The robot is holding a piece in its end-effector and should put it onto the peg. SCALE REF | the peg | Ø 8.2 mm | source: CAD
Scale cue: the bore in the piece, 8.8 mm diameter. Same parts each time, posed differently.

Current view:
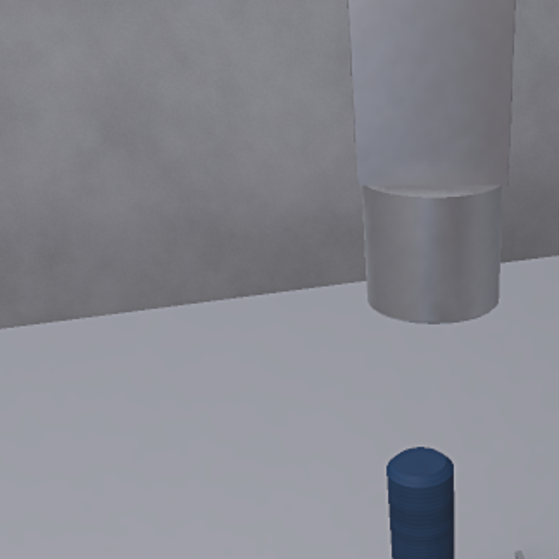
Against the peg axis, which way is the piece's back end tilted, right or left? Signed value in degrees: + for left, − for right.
-1
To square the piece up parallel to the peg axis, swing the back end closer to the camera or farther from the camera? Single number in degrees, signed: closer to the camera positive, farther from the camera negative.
+6
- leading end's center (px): (433, 301)
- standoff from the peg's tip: 23 mm

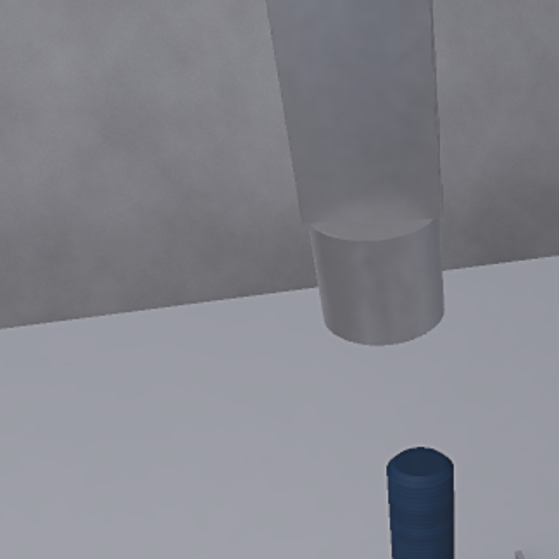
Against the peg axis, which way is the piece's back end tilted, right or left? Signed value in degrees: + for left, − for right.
+2
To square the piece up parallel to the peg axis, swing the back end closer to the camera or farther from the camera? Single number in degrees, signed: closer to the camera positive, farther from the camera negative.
-4
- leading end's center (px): (384, 314)
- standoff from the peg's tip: 18 mm

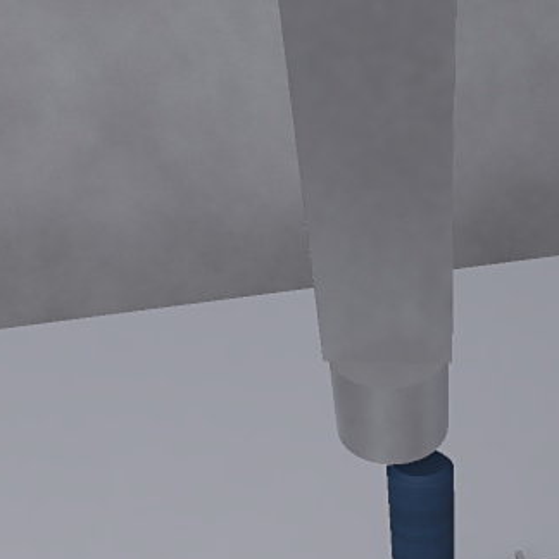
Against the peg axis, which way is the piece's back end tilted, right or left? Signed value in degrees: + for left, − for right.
0
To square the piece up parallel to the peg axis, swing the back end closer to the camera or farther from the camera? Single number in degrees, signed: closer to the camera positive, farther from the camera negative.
-11
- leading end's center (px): (392, 426)
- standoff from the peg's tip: 4 mm

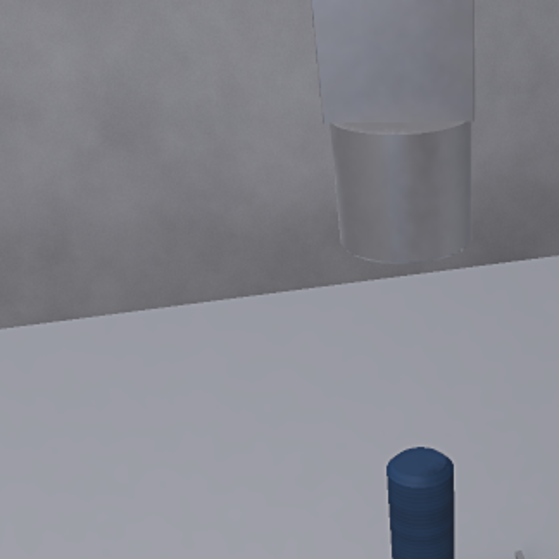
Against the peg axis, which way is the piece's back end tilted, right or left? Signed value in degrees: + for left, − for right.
+1
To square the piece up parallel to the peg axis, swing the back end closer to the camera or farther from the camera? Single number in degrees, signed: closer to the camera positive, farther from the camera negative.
+2
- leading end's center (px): (406, 240)
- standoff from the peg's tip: 27 mm

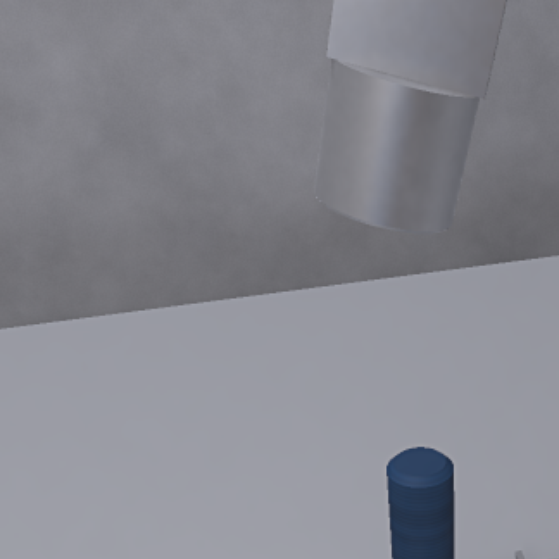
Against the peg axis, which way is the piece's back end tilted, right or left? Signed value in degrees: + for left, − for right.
-14
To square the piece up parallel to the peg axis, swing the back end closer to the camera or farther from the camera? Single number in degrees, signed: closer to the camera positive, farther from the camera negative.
+5
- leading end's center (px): (383, 209)
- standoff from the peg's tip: 32 mm

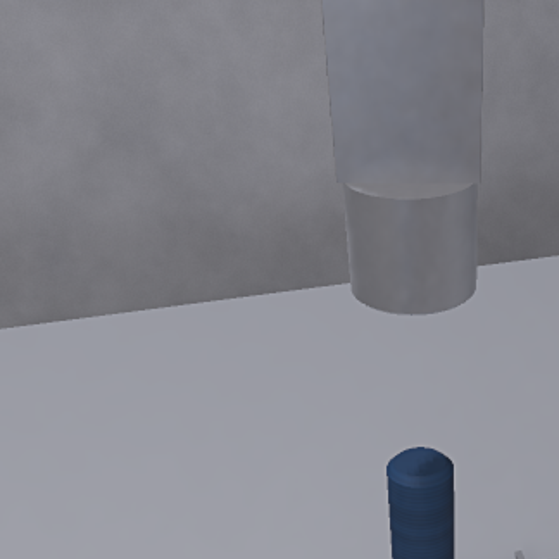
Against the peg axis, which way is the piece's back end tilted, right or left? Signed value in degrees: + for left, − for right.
0
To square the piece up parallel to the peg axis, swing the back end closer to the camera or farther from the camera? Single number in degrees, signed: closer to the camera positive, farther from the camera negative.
0
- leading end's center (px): (413, 288)
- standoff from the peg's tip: 21 mm

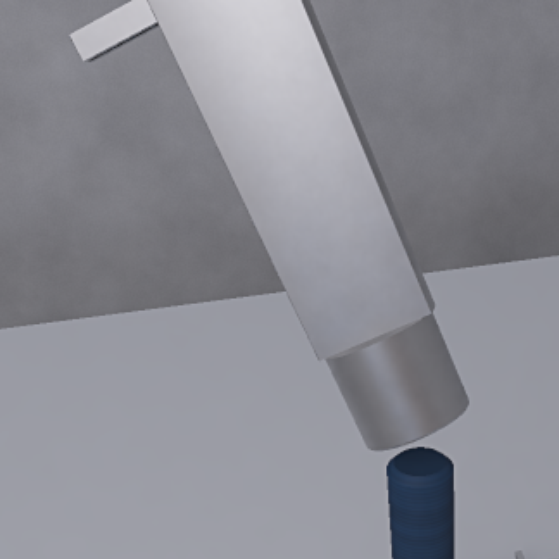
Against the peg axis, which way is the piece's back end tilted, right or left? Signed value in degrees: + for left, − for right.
+22
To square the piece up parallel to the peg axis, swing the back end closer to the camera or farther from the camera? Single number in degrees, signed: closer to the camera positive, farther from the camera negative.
+17
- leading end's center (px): (418, 425)
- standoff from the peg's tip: 5 mm

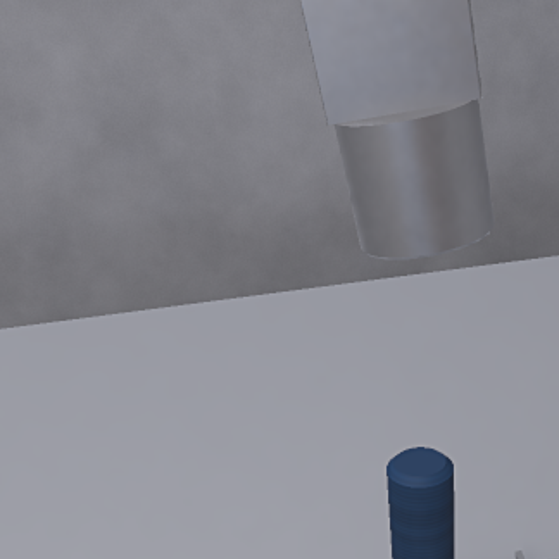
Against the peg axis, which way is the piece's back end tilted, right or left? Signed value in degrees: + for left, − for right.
+9
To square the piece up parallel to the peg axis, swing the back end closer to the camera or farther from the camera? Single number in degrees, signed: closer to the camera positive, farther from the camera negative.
+6
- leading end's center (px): (427, 237)
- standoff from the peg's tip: 29 mm
